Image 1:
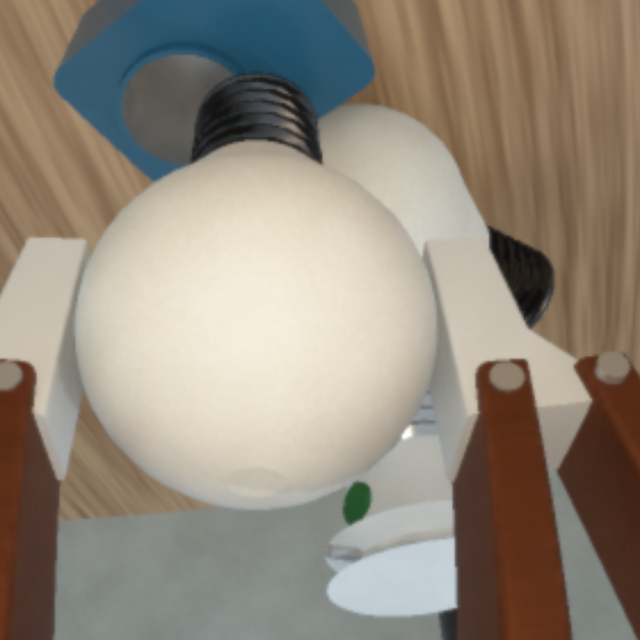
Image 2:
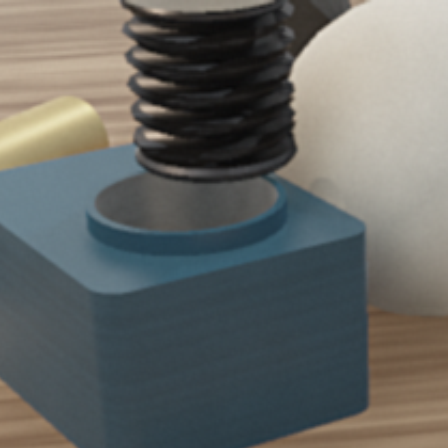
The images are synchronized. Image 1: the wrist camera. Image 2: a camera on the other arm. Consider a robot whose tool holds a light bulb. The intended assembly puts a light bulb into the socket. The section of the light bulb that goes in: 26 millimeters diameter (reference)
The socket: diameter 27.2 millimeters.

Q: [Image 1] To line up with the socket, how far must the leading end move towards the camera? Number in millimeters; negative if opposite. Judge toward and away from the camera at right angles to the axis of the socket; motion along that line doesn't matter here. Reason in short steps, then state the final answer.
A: Image 1: leading end at x=256, y=122, socket at x=185, y=112
Image 2: leading end at x=216, y=157, socket at x=186, y=198
Let g be the gap along the axis, d the offset away from image 1's camera, and s the offset to the right in image 1
s ≈ 15.0 mm
In image 1 it looks 0.0 mm out along the axis: 0.53 g + 0.84 d - 0.07 s = 0.0
In image 2 it looks 6.0 mm out along the axis: 0.94 g - 0.11 d + 0.32 s = 6.0
Solving: g = 1.3 mm, d = 0.4 mm
=> 0.4
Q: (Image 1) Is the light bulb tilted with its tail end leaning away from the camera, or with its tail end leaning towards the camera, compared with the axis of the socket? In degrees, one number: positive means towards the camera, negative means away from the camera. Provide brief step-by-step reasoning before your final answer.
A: Leading end at x=256, y=122
50 mm back along its center line: x=256, y=293
If it were straight, that would be at x=256, y=293
The difference has a component of 0.0 px away from the camera
At about 4.46 px/mm, that's 0.0 / 4.46 = 0.0 mm
Its tail end leans asin(0.0 / 50) = 0° that way
=> 0
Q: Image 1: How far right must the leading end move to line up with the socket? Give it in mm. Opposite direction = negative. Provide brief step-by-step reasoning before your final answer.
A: Leading end at x=256, y=122, socket at x=185, y=112
Gap along the axis ≈ 1.2 mm
Pushed straight in, it lands at x=256, y=119
Its miss has a component of 71.3 px right
Scale that way ≈ 4.76 px/mm
Offset = 71.3 / 4.76 = 15.0 mm
=> -15.0
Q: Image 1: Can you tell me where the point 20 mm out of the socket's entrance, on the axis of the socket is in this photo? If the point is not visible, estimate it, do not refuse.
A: x=177, y=167
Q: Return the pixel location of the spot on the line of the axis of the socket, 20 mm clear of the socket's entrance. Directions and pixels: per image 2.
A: x=176, y=65
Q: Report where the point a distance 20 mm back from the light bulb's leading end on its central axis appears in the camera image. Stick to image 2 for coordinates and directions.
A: x=208, y=29
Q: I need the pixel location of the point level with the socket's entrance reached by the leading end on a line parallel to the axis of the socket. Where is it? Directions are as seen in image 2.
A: x=217, y=165
